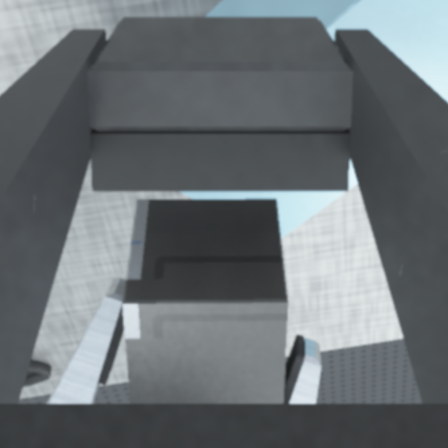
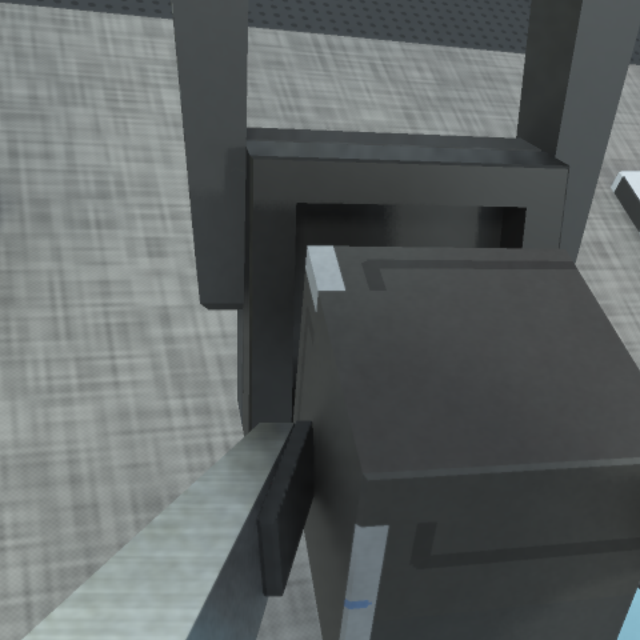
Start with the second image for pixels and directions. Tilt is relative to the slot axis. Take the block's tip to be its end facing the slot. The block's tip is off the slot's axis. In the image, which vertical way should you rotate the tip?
Down

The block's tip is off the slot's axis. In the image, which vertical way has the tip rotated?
Up

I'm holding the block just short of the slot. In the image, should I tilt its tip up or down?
Down

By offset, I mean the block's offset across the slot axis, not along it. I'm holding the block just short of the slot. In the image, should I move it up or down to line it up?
down

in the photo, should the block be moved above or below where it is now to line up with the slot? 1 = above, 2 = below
2

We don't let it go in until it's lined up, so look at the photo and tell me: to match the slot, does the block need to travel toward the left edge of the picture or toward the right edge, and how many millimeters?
Toward the right edge, 2.7 mm

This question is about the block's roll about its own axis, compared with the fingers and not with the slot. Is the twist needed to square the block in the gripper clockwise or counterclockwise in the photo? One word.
counterclockwise

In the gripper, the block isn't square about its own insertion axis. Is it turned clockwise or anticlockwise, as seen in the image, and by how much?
clockwise, 10°

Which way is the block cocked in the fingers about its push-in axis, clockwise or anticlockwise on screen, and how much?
clockwise, 10°
